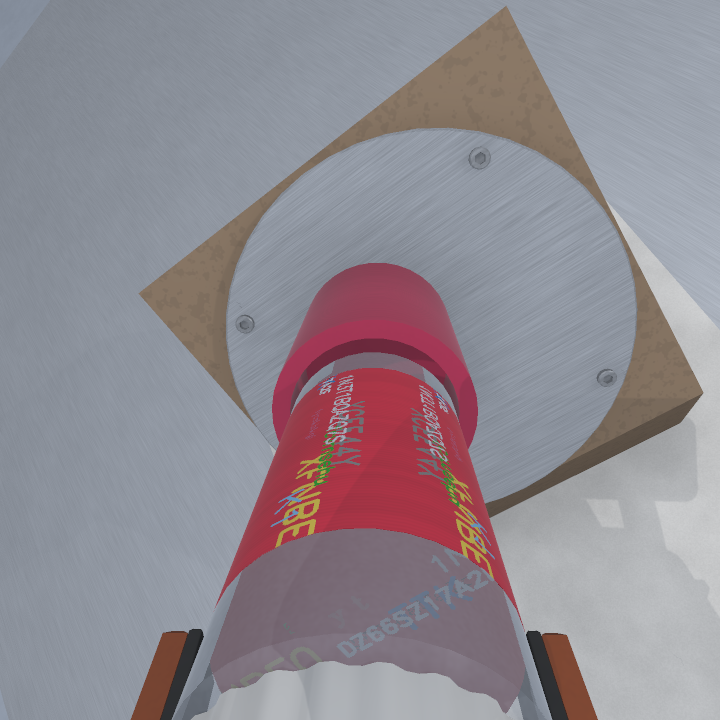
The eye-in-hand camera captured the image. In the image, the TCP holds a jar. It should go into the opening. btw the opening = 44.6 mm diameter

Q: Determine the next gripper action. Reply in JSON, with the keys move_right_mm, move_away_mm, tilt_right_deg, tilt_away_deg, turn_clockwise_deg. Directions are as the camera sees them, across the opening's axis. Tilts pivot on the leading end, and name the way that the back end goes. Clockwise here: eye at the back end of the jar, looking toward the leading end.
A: {"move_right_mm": 0.0, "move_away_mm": -1.1, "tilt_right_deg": 0, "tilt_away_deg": 4, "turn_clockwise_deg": 0}
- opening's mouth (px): (374,417)
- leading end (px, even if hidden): (373,427)
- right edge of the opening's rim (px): (458,420)
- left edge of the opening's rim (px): (290,414)
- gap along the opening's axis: 3.5 mm
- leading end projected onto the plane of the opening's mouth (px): (374,421)
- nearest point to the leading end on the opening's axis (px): (373,423)
